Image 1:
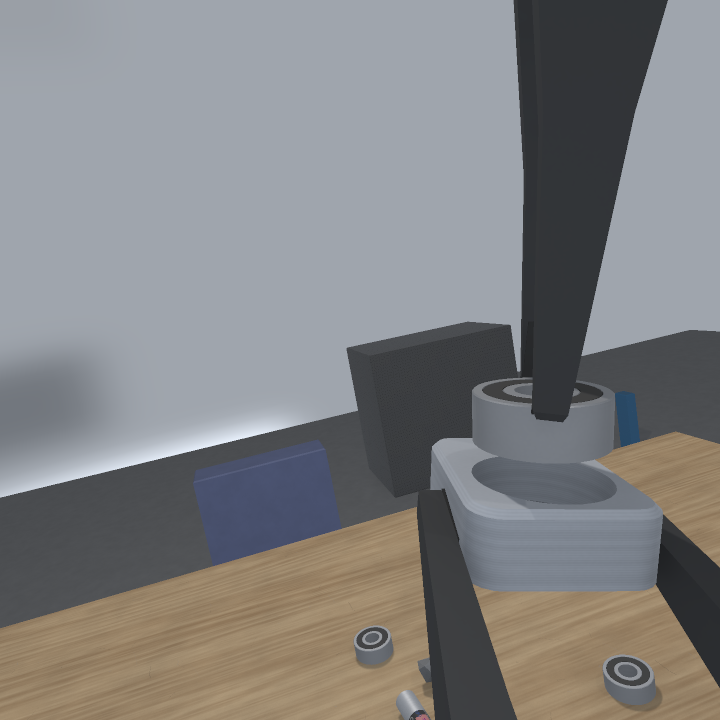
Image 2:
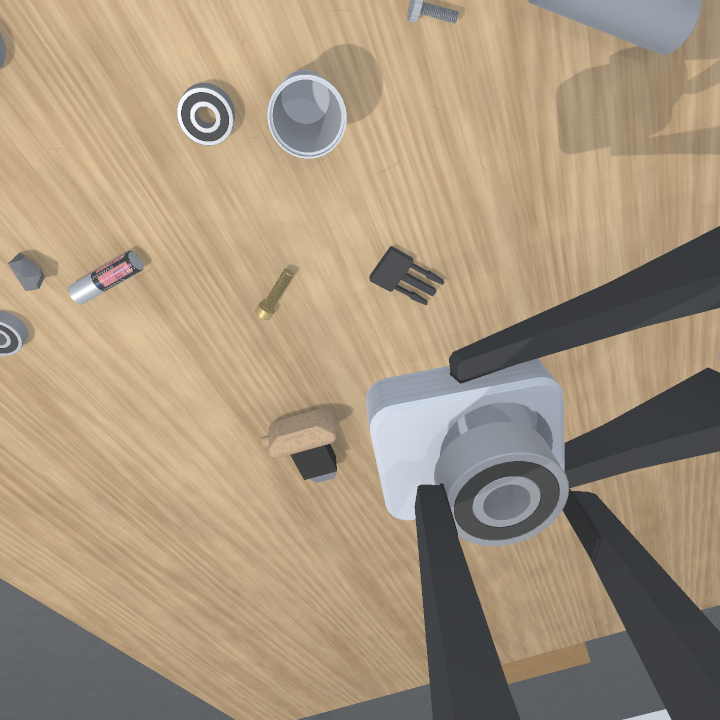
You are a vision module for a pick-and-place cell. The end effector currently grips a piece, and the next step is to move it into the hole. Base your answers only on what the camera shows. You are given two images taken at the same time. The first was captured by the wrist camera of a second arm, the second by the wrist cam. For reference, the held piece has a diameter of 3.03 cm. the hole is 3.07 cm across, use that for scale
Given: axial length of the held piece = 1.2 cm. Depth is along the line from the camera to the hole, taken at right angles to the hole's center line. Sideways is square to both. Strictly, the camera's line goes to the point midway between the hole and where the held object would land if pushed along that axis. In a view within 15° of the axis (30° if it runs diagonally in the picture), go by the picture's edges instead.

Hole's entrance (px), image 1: (541, 476)
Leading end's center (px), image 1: (540, 440)
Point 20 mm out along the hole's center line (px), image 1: (547, 389)
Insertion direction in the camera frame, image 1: [-0.02, 0.99, 0.14]
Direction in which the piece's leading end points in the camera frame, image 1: [0.04, 0.99, 0.16]
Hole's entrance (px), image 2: (496, 451)
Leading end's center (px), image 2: (492, 469)
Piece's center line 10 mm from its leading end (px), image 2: (504, 497)
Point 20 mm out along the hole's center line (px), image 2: (520, 502)
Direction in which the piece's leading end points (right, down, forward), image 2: [-0.09, -0.50, 0.86]
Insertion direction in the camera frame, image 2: [-0.06, -0.45, 0.89]
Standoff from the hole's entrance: 7.5 mm
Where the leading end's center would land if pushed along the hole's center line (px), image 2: (484, 452)
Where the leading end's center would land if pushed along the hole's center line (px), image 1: (538, 472)
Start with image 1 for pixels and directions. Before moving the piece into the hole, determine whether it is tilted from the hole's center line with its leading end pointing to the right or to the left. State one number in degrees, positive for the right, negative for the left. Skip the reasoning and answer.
+2.8
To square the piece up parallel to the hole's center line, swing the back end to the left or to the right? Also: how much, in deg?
Right, 2.8 degrees
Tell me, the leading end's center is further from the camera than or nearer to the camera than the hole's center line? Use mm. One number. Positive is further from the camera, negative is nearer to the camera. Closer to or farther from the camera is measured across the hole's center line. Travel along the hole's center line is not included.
+3.1
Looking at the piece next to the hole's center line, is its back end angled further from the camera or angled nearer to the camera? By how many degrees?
Nearer, 2.2 degrees
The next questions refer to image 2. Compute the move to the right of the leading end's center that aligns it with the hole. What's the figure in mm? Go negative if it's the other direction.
+3.0
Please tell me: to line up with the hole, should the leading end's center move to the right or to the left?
Right
